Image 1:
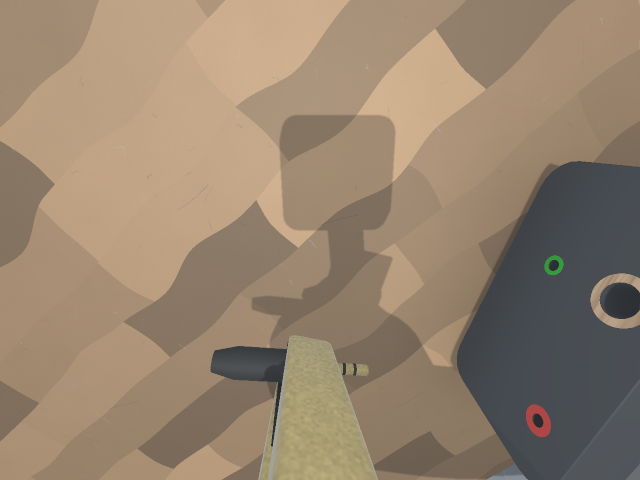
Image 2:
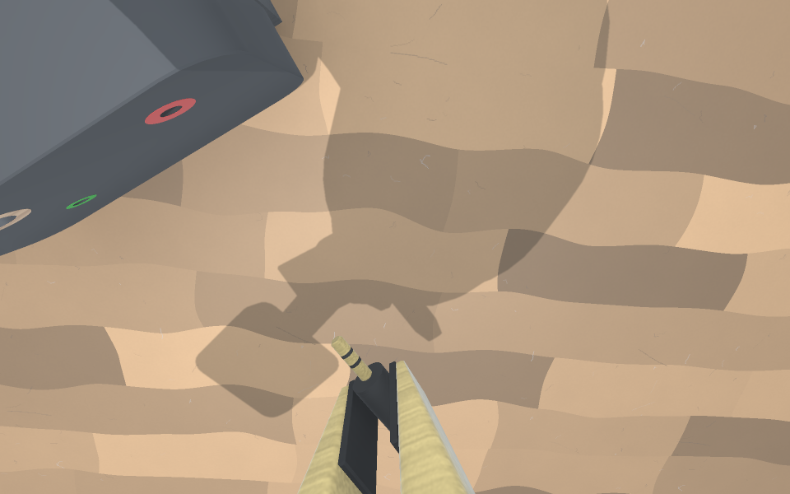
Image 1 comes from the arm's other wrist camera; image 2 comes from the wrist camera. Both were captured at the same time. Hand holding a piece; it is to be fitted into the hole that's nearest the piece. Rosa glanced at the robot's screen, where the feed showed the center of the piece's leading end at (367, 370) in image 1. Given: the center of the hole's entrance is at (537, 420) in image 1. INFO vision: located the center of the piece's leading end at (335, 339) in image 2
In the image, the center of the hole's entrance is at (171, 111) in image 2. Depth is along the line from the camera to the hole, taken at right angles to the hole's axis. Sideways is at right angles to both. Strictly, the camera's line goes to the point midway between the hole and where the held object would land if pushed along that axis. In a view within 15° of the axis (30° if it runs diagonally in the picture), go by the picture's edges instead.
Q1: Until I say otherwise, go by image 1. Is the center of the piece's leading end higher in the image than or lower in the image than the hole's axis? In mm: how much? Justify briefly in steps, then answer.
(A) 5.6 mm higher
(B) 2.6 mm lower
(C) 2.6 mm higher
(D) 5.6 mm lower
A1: Tip at (367, 370), hole at (537, 420)
Gap along the axis ≈ 60.2 mm
Pushed straight in, it lands at (529, 400)
Its miss has a component of 18.6 px up in the image
Scale that way ≈ 3.32 px/mm
Offset = 18.6 / 3.32 = 5.6 mm
Answer: A

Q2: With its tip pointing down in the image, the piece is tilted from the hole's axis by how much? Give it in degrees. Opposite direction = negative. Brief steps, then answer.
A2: Tip at (367, 370)
30 mm back along its center line: (276, 364)
If it were straight, that would be at (278, 353)
The difference has a component of 11.6 px down in the image
At about 3.42 px/mm, that's 11.6 / 3.42 = 3.4 mm
Its tail end leans asin(3.4 / 30) = 7° that way, so its tip points up in the image
Answer: -7

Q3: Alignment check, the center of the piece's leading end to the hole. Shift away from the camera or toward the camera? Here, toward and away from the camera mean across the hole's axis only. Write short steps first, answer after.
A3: Image 1: tip at (367, 370), hole at (537, 420)
Image 2: tip at (335, 339), hole at (171, 111)
Let g be the gap along the axis, d the offset away from image 1's camera, and s the offset downward in image 1
s ≈ -5.6 mm
In image 1 it looks 44.4 mm out along the axis: 0.71 g + 0.7 d + 0.02 s = 44.4
In image 2 it looks 0.2 mm across the axis (right is positive): 0.93 d + 0.36 s = 0.2
Solving: g = 60.3 mm, d = 2.4 mm
Answer: toward
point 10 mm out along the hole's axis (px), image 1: (511, 415)
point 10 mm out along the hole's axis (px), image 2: (206, 160)
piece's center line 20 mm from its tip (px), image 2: (380, 392)
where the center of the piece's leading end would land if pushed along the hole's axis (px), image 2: (176, 118)

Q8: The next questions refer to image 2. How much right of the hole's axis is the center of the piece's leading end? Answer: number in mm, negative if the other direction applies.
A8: 0.1

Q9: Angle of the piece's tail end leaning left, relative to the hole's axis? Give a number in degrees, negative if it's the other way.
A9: -5

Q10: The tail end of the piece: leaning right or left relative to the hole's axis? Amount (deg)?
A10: right, 5°
